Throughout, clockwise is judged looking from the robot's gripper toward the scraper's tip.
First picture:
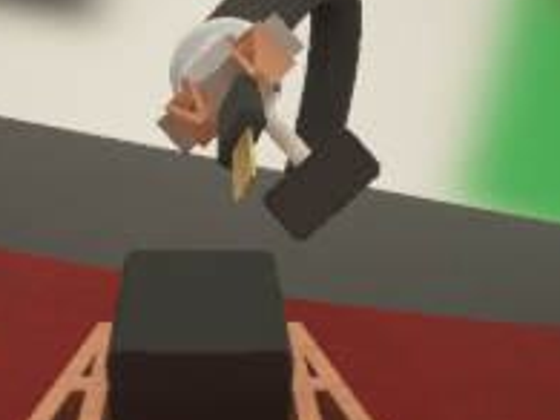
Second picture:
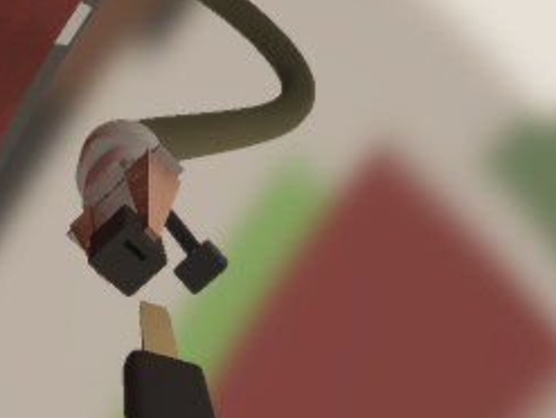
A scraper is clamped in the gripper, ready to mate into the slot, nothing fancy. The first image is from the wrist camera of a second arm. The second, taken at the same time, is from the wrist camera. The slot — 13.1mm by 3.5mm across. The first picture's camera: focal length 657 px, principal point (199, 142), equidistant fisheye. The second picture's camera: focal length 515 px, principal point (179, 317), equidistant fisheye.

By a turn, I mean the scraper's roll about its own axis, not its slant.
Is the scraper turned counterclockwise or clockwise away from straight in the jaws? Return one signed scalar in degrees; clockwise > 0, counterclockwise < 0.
21

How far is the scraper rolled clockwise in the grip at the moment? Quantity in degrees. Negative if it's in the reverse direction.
21
